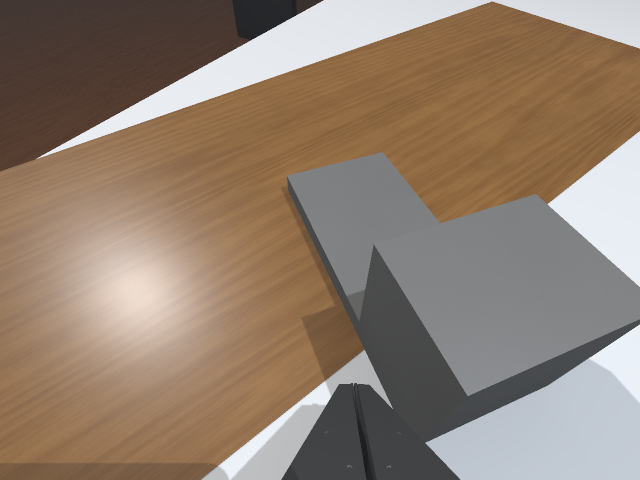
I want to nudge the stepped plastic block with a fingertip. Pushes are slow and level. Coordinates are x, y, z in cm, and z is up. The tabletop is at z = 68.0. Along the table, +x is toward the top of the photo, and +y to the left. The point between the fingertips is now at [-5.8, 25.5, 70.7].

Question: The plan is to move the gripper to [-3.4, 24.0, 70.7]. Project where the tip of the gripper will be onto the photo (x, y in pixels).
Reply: [393, 323]

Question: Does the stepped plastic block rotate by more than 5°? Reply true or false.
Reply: false
